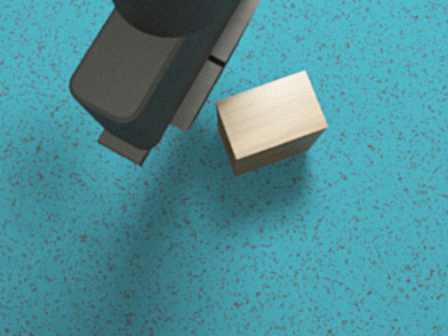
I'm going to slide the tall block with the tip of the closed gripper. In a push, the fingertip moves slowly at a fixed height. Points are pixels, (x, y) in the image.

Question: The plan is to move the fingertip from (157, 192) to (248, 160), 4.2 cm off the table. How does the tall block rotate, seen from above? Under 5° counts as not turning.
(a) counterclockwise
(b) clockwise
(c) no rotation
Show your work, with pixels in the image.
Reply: In the image, it goes mostly right.
The center of mass is at (266, 128).
The push's line passes below the center of mass.
Pushing right, below the center of mass, turns it counterclockwise.
Answer: a
